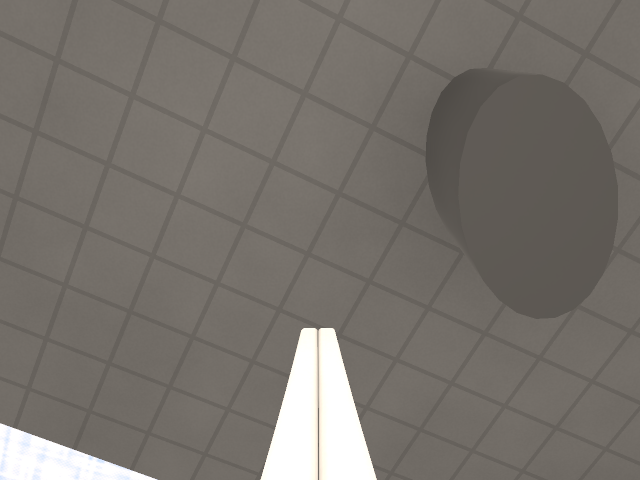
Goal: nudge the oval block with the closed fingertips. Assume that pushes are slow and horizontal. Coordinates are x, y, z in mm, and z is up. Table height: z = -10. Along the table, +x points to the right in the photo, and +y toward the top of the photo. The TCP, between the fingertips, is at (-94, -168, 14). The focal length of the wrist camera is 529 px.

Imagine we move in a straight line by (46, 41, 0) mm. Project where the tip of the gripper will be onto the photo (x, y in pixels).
(495, 203)

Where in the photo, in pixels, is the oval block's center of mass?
(510, 186)

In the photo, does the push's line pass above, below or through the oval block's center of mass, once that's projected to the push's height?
Through it

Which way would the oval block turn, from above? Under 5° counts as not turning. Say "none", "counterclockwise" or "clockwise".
none
